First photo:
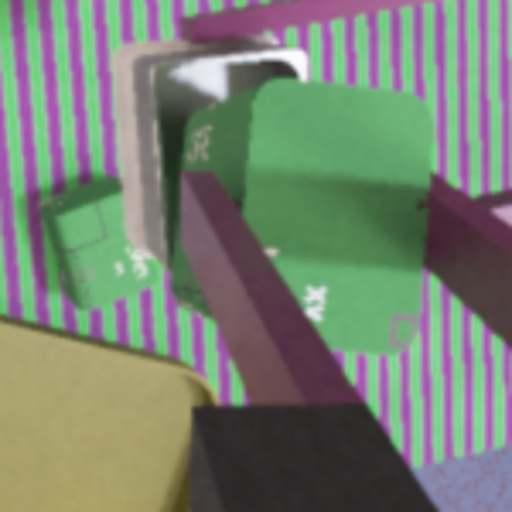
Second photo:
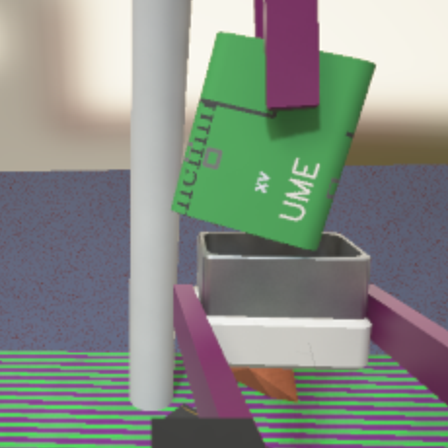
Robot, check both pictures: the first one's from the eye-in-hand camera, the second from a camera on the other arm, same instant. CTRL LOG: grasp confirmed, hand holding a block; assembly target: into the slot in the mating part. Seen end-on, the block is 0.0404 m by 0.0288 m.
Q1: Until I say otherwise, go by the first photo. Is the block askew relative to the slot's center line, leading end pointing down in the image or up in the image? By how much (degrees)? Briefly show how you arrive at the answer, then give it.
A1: Leading end at (249, 214)
30 mm back along its center line: (298, 214)
If it were straight, that would be at (308, 256)
The difference has a component of 40.1 px up in the image
At about 5.76 px/mm, that's 40.1 / 5.76 = 7.0 mm
Its back end leans asin(7.0 / 30) = 13° that way, so its leading end points down in the image
Answer: 13° down
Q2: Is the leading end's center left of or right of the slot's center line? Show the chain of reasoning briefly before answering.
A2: Leading end at (249, 214), slot at (235, 163)
Gap along the axis ≈ 5.5 mm
Pushed straight in, it lands at (240, 208)
Its miss has a component of 6.4 px right
Scale that way ≈ 4.79 px/mm
Offset = 6.4 / 4.79 = 1.3 mm
Answer: right
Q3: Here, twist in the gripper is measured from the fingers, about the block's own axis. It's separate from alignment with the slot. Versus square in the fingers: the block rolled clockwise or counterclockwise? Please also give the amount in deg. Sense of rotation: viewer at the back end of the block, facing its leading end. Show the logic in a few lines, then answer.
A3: Across its leading end, its midline runs from (240, 318) to (258, 113)
Square in the fingers, that would run from (253, 318) to (246, 112)
So it's rolled about 7° clockwise
Answer: 7° clockwise
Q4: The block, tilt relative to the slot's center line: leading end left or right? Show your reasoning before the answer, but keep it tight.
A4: Leading end at (249, 214)
30 mm back along its center line: (298, 214)
If it were straight, that would be at (308, 256)
The difference has a component of 9.2 px left
At about 5.65 px/mm, that's 9.2 / 5.65 = 1.6 mm
Its back end leans asin(1.6 / 30) = 3° that way, so its leading end points right
Answer: right
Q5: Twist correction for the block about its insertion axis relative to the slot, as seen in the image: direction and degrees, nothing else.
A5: counterclockwise 13°
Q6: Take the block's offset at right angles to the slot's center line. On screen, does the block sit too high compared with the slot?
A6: No
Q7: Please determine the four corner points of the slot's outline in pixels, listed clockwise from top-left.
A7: (157, 69), (300, 54), (310, 253), (171, 270)
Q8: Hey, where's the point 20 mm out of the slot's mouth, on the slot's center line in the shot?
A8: (270, 183)
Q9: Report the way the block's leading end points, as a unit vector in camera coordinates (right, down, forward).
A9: [-0.07, 0.10, 0.99]
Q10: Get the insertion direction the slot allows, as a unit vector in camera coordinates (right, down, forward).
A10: [-0.13, -0.13, 0.98]
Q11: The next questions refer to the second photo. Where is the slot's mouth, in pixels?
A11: (277, 243)
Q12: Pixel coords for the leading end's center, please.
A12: (245, 225)
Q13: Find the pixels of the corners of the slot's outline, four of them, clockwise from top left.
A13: (202, 232), (337, 233), (367, 257), (208, 255)
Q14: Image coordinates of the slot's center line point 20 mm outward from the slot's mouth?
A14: (281, 173)
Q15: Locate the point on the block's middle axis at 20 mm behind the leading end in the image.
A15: (265, 155)
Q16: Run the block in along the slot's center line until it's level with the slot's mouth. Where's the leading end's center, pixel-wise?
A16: (244, 243)
